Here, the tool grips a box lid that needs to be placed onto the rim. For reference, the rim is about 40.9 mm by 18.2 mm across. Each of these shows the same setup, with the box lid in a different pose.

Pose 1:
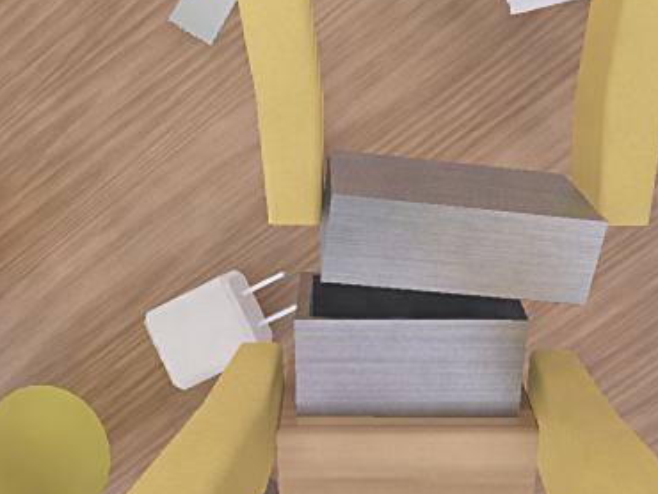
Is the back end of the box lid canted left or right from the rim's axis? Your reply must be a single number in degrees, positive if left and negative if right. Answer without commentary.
-7
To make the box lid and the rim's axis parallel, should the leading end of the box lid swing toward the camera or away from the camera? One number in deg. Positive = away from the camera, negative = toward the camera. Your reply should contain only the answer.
1
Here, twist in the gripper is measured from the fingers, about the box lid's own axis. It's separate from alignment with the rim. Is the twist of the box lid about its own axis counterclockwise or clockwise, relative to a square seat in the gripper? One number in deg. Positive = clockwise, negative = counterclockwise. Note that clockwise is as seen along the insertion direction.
-2
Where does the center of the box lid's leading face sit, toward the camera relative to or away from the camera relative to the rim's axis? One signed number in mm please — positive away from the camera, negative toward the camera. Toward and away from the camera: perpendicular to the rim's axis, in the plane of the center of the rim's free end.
2.7

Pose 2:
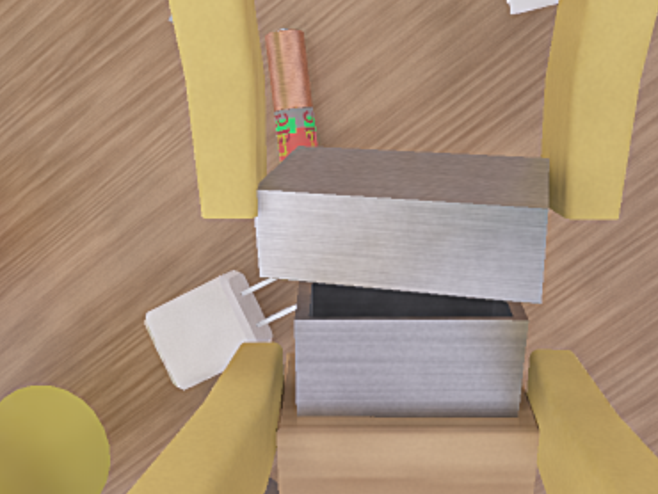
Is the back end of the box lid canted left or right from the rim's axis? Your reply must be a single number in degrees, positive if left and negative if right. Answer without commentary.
2
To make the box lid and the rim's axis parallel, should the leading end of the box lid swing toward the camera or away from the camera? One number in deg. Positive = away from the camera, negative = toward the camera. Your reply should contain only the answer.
0
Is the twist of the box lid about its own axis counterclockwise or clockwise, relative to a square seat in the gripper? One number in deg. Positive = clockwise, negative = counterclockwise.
15
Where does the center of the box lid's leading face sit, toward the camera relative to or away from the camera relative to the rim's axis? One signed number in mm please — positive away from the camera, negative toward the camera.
-4.2

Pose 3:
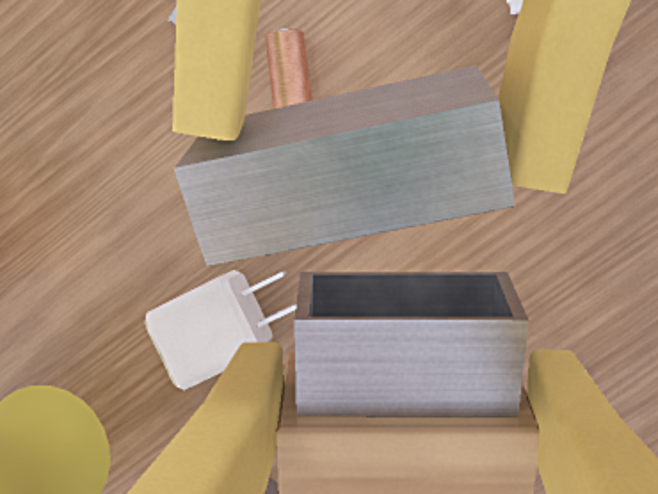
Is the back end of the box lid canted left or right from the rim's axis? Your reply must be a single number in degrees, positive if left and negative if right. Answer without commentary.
13
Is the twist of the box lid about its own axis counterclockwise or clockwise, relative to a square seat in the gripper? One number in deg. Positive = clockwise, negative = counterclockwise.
4
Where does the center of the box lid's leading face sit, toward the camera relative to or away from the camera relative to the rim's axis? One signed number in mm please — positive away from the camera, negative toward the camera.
-11.4

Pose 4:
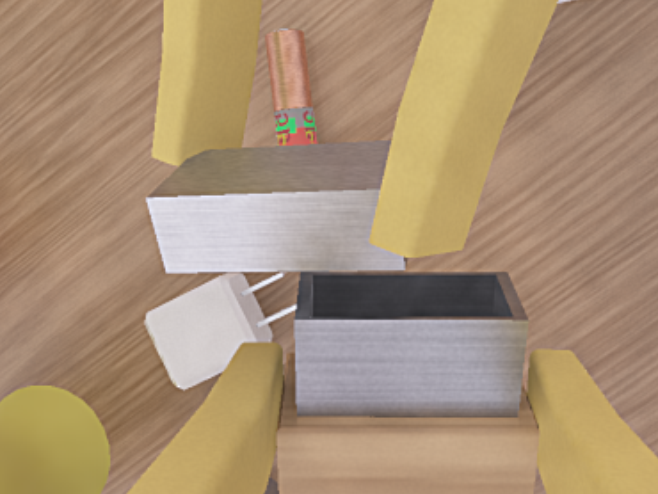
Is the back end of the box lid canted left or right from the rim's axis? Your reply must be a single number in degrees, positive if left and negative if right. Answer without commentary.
8
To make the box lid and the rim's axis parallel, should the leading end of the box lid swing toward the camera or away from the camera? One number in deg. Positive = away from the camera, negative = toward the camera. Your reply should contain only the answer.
-3
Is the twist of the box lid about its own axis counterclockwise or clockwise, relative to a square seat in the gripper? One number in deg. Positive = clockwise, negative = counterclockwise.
-29
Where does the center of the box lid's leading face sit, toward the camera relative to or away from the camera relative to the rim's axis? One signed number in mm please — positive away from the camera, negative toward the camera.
11.5

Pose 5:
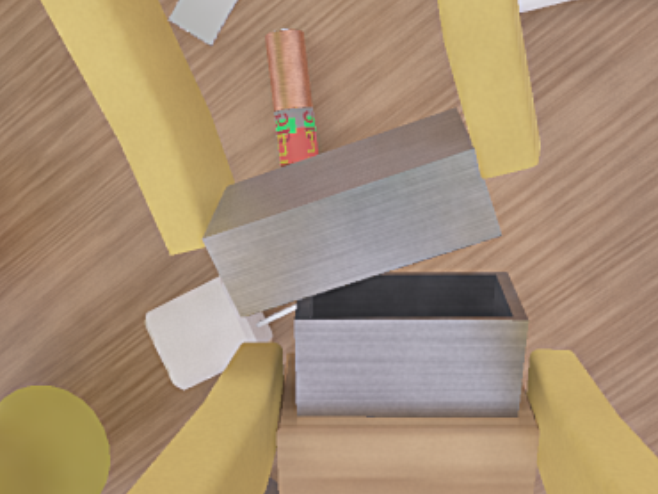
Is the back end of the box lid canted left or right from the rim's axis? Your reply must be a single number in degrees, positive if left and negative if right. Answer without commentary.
20
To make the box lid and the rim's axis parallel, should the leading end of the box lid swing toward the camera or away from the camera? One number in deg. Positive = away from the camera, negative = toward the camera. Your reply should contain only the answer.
-2
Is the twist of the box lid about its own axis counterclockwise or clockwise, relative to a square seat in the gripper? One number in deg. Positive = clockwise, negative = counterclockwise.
-12

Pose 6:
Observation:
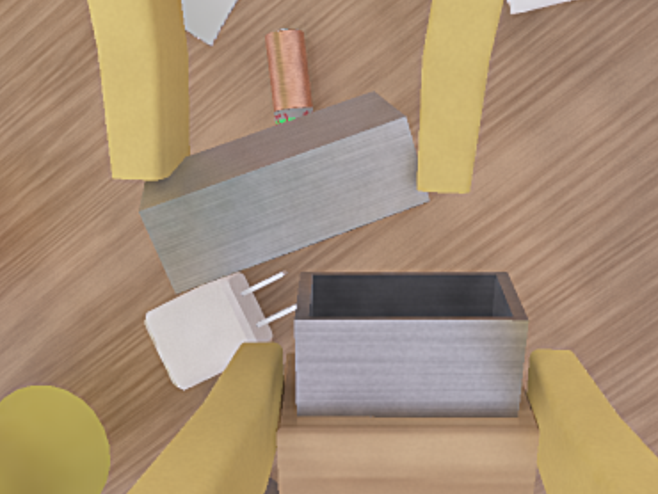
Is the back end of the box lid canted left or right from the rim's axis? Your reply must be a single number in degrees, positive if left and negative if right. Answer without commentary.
17
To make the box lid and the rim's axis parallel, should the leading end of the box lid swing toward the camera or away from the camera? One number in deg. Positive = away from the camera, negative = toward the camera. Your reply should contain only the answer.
-1
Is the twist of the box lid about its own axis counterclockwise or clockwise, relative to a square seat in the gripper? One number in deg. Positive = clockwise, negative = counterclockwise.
-18
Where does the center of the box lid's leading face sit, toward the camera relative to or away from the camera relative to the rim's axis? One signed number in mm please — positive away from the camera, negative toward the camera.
4.8

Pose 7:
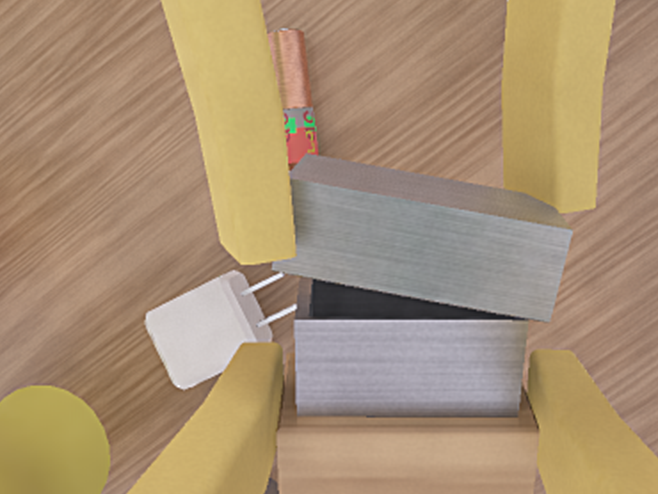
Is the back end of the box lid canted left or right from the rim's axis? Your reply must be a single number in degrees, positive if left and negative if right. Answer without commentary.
-8
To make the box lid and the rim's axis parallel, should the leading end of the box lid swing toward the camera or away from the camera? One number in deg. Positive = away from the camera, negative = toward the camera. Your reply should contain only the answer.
9
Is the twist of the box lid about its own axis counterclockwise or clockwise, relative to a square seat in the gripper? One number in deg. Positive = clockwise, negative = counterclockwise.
26
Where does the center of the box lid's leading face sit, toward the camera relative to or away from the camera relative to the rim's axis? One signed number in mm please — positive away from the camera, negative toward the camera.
-3.1

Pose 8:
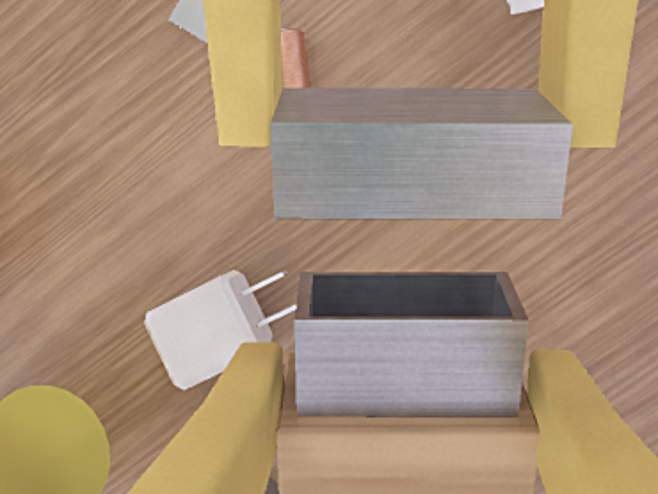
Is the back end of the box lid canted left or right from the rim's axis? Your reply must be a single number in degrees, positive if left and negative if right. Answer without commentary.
0
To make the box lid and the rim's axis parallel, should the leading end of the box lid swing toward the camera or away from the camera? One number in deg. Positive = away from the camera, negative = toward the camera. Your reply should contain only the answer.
0
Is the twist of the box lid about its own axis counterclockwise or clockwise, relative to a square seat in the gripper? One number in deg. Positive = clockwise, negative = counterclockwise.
0
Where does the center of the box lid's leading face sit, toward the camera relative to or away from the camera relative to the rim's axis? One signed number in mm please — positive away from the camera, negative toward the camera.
0.0
